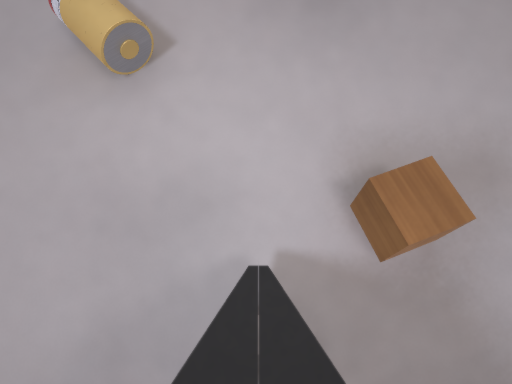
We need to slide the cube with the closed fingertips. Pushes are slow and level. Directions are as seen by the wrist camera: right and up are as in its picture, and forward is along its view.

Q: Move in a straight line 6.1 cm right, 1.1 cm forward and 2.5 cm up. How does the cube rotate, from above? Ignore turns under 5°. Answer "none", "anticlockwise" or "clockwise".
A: none

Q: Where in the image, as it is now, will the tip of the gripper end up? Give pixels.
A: [399, 213]

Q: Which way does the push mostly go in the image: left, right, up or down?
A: right
